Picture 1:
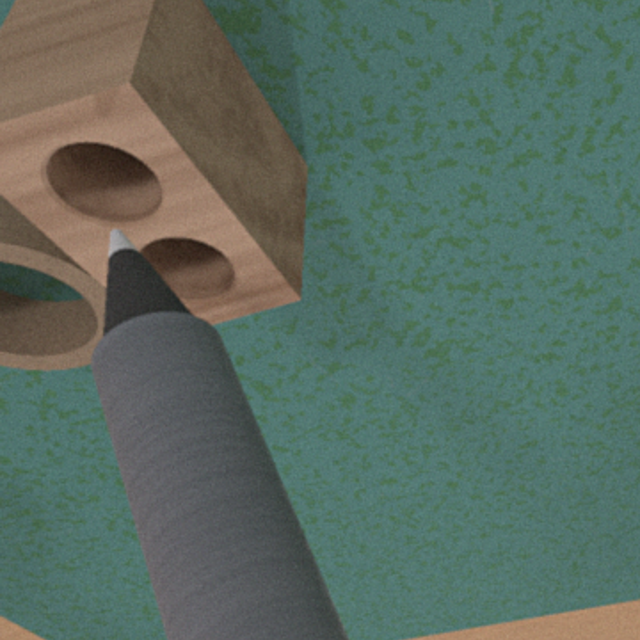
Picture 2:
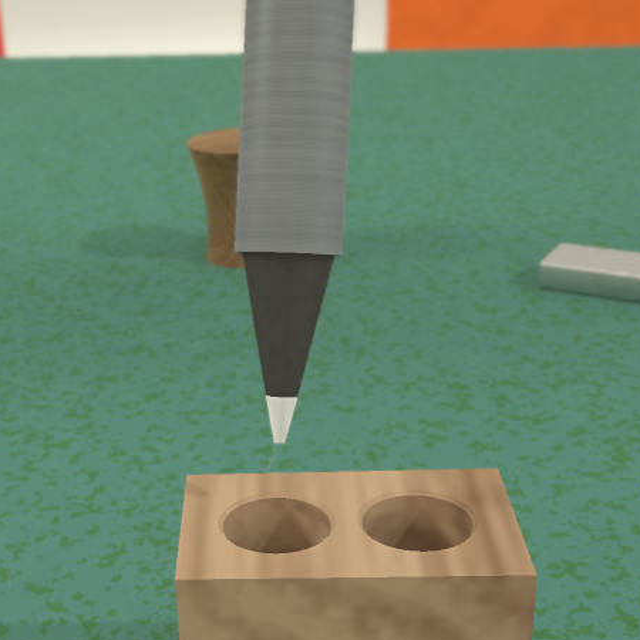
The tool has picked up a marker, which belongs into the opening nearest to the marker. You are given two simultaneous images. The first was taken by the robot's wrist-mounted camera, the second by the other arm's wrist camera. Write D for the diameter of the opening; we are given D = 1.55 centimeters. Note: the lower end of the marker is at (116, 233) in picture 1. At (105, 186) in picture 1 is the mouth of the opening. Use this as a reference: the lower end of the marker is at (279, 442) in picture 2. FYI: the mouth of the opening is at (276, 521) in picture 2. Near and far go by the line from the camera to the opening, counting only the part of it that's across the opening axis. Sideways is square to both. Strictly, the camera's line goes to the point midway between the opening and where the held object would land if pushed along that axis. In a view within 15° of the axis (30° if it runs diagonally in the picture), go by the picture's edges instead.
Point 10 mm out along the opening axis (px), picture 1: (92, 231)
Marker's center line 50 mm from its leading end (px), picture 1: (210, 499)
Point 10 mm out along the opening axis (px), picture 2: (274, 460)
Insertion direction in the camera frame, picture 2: [0.07, 0.91, 0.42]
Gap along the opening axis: 11 mm
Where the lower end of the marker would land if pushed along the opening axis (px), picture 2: (281, 509)
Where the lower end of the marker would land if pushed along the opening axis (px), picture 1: (129, 184)
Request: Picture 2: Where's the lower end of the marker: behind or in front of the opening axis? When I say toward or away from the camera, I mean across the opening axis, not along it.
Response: Behind
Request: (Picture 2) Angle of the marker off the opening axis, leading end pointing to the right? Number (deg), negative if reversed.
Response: -4
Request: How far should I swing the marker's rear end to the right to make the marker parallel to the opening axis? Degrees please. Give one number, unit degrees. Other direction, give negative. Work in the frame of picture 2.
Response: -4
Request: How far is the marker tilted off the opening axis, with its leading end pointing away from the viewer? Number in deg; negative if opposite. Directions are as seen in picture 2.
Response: -21
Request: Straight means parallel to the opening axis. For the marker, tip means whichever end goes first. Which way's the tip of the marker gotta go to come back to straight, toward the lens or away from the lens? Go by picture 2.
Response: Away
